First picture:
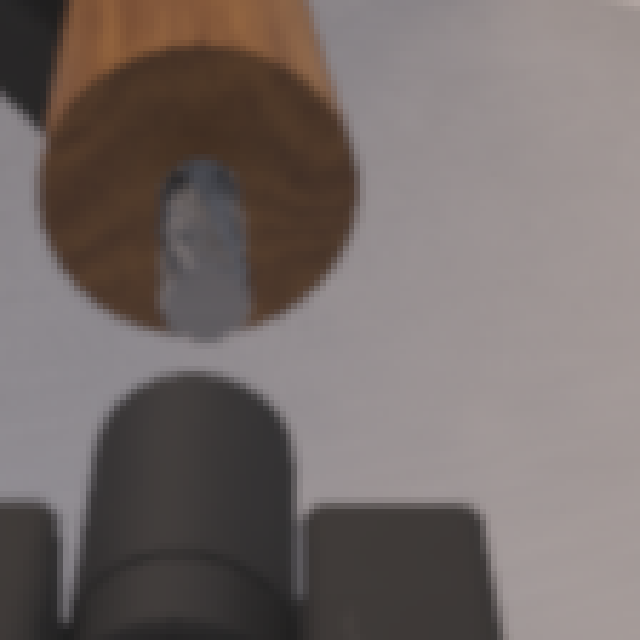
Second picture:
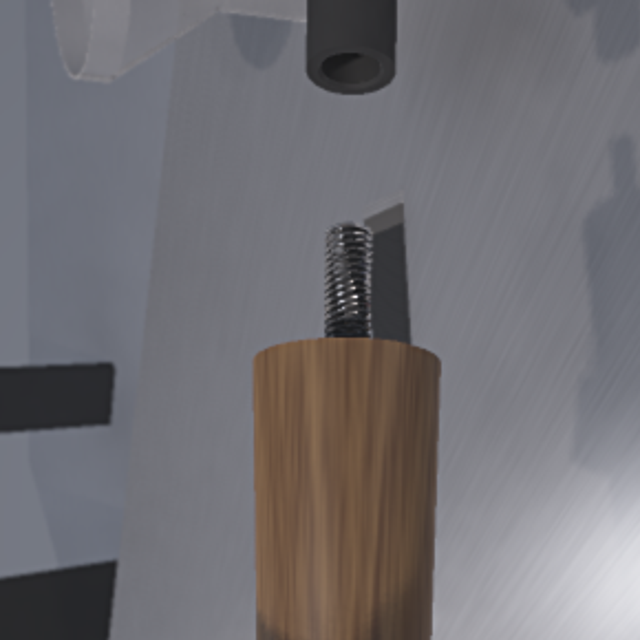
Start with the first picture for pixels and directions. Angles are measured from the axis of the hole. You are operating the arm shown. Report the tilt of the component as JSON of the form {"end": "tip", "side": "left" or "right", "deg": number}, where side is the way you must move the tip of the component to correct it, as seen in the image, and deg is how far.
{"end": "tip", "side": "left", "deg": 3}

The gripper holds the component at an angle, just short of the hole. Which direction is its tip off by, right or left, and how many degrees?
Right, 3 degrees

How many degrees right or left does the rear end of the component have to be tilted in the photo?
3° right.

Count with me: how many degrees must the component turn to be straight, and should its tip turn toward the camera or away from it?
2 degrees, toward the camera.

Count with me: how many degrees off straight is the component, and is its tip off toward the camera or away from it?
2 degrees, away from the camera.

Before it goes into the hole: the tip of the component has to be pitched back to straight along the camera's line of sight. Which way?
Toward the lens
